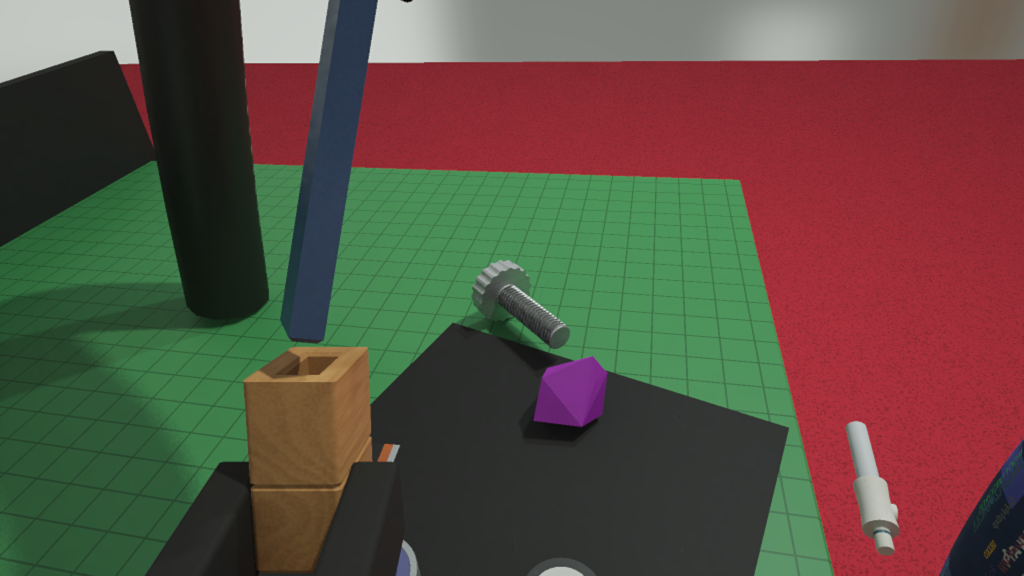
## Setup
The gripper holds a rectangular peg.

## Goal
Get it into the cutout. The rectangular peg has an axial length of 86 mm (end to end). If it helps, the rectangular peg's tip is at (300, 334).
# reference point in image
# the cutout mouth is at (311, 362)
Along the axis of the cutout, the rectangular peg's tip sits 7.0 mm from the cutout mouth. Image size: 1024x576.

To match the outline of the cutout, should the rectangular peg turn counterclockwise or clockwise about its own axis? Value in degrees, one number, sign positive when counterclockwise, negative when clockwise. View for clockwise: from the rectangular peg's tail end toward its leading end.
-26
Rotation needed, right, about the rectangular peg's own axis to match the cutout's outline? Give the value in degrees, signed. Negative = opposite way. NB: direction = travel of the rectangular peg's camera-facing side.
-26
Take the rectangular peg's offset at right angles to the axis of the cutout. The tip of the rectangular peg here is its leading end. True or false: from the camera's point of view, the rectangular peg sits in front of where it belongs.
True
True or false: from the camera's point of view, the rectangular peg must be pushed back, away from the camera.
True
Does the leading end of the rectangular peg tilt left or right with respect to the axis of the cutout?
Left
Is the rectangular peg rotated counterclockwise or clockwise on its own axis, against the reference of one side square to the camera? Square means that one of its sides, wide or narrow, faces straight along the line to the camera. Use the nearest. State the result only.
Counterclockwise
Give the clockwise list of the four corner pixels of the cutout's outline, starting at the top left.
(280, 373), (307, 352), (339, 352), (316, 373)
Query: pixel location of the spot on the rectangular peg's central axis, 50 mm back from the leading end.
(342, 64)
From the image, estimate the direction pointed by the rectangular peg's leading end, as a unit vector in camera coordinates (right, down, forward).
[-0.18, 0.98, 0.09]
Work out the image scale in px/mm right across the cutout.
5.3
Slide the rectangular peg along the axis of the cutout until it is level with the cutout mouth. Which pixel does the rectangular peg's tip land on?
(302, 370)
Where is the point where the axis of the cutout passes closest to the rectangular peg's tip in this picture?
(309, 328)
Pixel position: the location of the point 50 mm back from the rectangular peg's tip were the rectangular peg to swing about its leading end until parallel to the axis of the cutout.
(285, 54)
